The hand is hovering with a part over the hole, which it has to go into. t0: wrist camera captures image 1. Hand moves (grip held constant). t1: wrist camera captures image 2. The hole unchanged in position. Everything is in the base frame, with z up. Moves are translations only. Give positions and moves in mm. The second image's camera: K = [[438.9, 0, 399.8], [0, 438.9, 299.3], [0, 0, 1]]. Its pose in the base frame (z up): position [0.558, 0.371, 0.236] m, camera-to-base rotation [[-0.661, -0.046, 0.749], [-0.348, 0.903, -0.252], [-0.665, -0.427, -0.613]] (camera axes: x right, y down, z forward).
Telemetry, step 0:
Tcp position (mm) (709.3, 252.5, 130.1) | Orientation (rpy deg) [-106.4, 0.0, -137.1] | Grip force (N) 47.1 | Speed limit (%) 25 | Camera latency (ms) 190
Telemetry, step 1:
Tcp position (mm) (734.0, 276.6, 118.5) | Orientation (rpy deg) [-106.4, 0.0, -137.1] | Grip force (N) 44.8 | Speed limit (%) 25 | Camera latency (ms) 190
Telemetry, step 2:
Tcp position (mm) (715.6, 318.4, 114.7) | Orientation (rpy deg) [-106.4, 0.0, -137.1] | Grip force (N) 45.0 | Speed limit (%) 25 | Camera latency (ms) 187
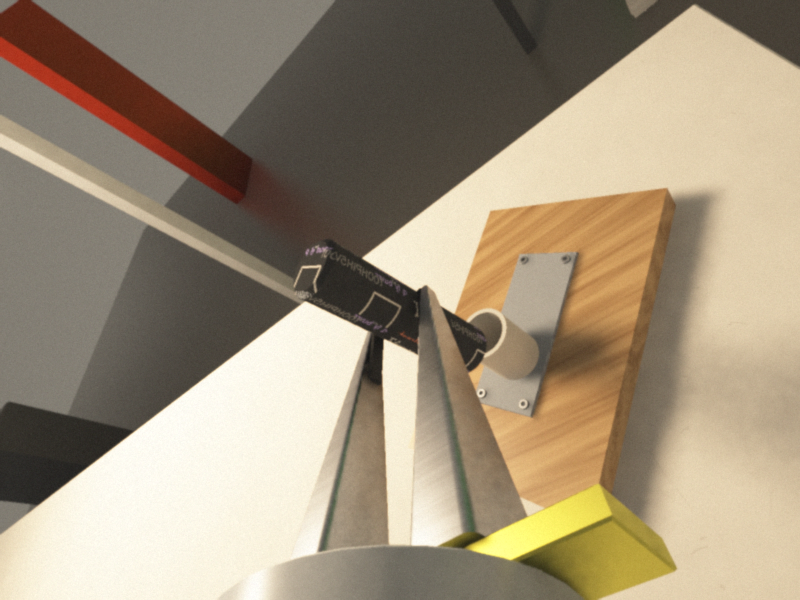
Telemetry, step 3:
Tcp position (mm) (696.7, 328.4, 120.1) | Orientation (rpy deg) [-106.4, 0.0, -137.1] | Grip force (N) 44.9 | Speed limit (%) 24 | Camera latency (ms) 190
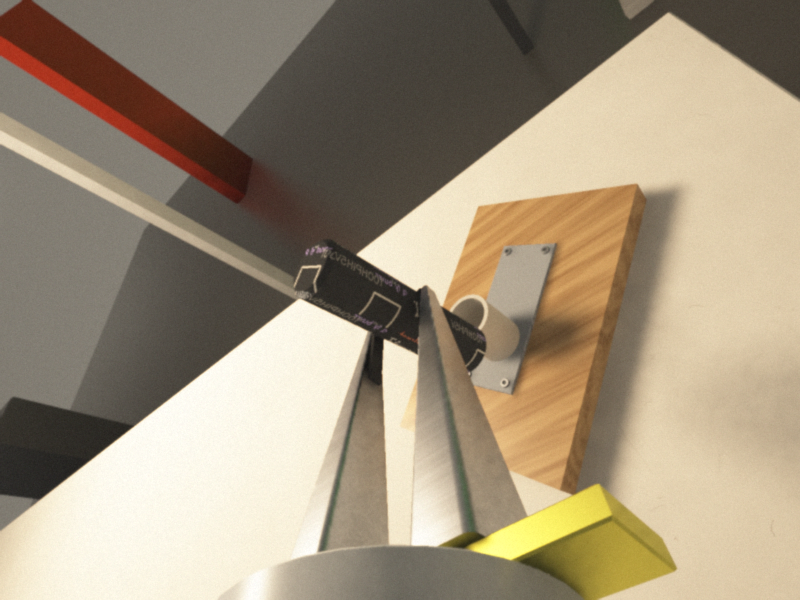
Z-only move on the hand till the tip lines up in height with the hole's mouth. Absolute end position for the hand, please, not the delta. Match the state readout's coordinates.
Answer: (696.7, 328.4, 96.8)
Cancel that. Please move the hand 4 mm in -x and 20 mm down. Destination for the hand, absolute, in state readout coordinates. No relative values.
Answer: (692.7, 328.4, 100.1)
